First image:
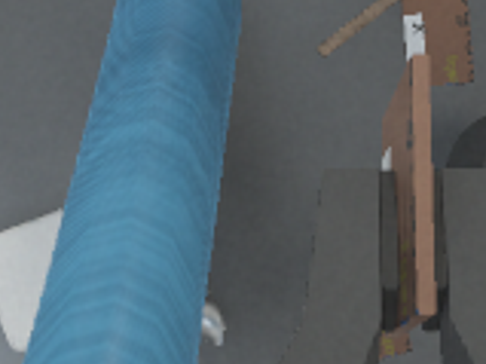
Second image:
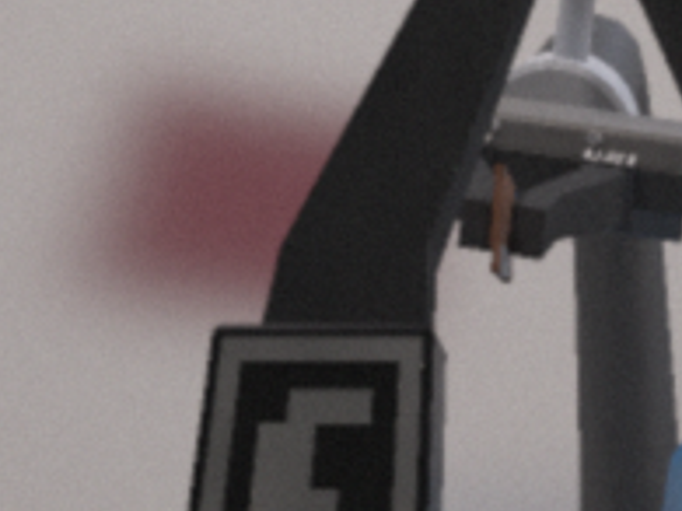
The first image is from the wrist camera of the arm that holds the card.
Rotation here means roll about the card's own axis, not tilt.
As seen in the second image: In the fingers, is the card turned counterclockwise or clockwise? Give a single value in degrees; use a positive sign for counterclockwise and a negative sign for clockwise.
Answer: 6
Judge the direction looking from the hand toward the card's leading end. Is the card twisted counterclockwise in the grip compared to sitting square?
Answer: No
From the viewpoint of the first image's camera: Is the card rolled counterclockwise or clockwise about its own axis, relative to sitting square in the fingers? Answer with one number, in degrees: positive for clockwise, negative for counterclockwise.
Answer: 6
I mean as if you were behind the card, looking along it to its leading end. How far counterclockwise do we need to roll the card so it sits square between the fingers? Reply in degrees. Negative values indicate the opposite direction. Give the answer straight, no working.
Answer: 6
